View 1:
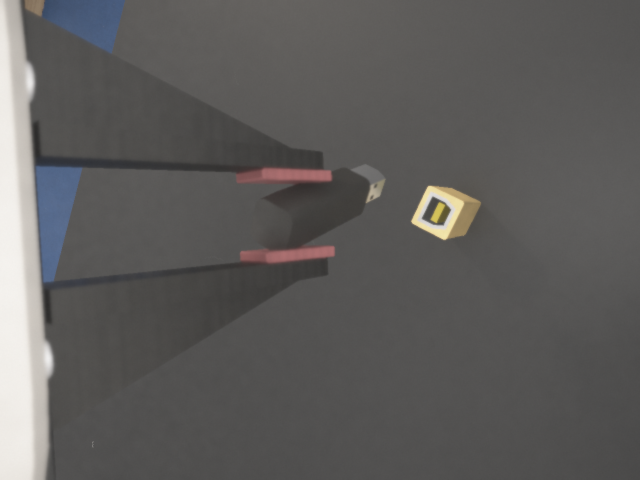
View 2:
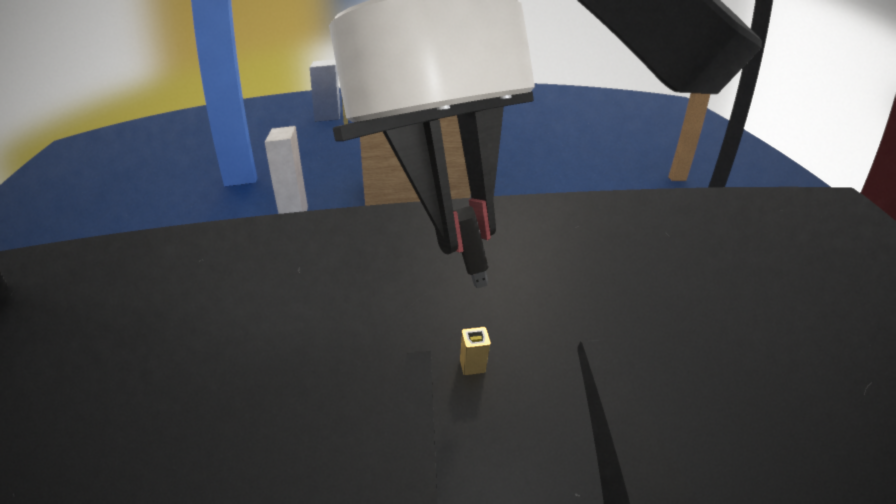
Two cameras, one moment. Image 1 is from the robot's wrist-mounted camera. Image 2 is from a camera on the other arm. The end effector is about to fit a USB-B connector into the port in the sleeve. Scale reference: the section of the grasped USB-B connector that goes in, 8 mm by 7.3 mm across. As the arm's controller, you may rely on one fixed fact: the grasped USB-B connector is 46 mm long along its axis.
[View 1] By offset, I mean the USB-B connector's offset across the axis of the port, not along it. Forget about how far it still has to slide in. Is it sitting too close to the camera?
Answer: No
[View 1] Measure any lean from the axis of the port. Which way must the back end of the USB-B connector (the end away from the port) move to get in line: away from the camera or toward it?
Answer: Toward it
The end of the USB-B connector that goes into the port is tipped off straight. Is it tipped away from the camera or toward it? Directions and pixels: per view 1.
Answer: toward
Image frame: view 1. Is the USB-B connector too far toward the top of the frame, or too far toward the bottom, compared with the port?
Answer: Too far toward the top
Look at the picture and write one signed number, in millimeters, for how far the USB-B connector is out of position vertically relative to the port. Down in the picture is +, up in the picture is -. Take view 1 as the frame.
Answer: -9 mm
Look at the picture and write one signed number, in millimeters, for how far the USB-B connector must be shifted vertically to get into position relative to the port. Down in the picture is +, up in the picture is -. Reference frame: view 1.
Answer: +9 mm
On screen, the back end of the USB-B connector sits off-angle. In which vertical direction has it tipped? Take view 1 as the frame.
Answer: Down
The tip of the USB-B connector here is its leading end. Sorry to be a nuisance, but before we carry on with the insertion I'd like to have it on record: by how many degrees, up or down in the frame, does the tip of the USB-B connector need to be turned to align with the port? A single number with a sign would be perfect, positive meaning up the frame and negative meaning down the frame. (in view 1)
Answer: -14°
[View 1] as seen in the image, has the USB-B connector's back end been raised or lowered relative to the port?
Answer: it's been lowered.
